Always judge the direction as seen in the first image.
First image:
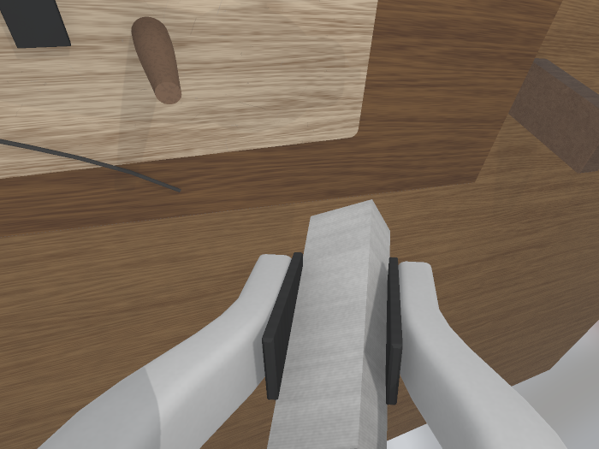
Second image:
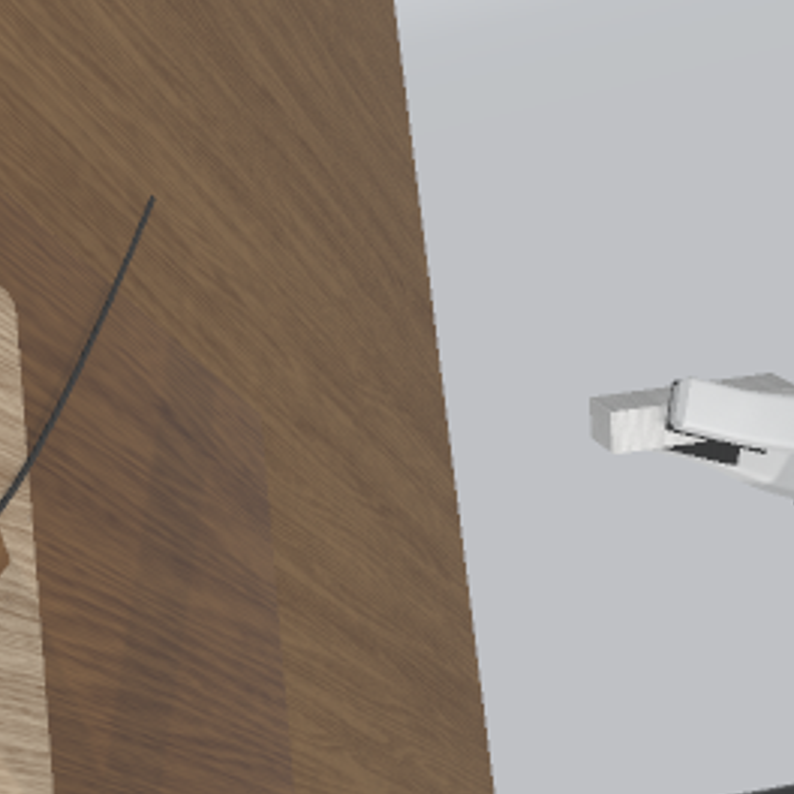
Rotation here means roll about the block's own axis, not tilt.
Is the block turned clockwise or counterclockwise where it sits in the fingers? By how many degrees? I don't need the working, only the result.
Counterclockwise, 25°

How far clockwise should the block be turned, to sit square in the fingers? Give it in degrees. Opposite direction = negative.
25
